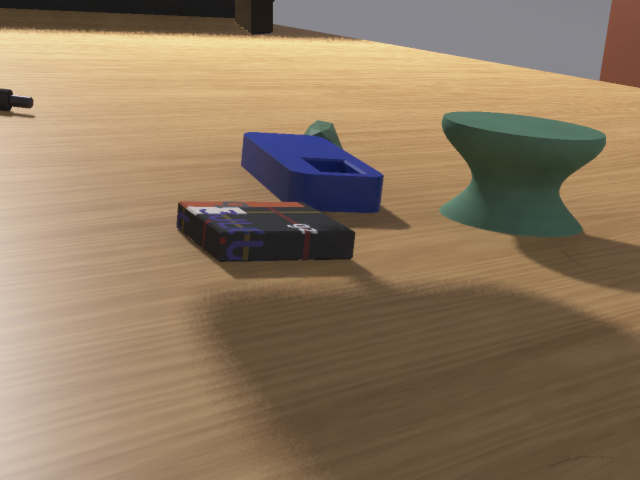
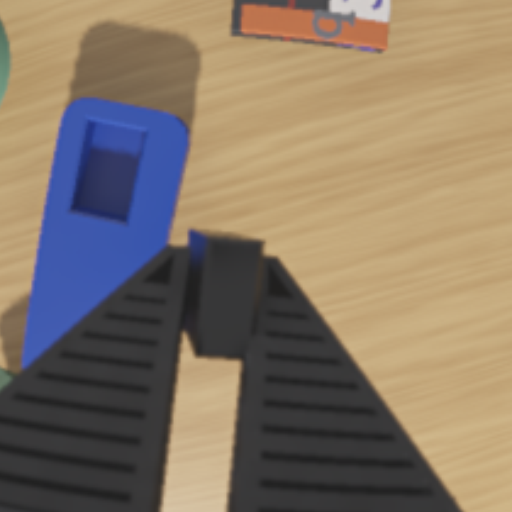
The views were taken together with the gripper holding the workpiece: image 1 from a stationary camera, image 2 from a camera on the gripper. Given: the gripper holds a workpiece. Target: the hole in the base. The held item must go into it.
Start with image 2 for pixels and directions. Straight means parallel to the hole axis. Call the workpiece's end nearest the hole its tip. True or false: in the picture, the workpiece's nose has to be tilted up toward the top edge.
True
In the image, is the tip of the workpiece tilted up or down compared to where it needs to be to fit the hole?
down
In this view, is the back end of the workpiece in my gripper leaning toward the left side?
No
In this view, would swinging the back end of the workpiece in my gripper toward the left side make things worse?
No
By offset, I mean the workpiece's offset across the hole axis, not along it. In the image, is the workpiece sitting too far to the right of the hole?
Yes
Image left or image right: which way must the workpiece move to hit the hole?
Image left
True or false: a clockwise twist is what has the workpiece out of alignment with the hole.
False
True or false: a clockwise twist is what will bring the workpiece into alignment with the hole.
True
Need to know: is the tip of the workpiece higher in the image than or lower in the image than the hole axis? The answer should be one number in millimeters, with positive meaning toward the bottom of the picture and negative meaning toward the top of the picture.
+17.3
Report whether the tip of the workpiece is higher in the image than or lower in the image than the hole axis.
lower
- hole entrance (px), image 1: [333, 165]
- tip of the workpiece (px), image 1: [253, 28]
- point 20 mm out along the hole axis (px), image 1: [338, 111]
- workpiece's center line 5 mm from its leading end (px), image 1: [253, 15]
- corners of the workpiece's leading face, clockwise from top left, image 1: [237, 24], [254, 23], [270, 33], [252, 34]
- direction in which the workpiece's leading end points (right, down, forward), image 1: [-0.02, 0.91, 0.41]
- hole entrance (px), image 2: [106, 171]
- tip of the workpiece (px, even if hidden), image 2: [205, 274]
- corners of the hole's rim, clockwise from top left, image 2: [87, 119], [145, 131], [126, 222], [69, 210]
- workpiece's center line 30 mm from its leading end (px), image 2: [229, 299]
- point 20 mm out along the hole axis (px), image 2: [87, 175]
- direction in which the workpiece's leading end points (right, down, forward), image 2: [-0.13, -0.10, 0.99]
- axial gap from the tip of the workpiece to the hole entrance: 46.2 mm
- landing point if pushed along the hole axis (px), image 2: [213, 235]
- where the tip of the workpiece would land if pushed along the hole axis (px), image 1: [242, 155]
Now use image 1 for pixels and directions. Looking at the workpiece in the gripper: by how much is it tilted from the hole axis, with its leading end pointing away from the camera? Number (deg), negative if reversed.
+10
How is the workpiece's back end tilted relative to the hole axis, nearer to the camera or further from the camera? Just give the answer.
nearer
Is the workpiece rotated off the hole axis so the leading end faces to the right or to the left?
right
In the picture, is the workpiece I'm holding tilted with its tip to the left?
No
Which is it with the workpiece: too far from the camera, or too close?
Too far from the camera, 1.2 mm.
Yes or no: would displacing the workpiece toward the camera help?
Yes
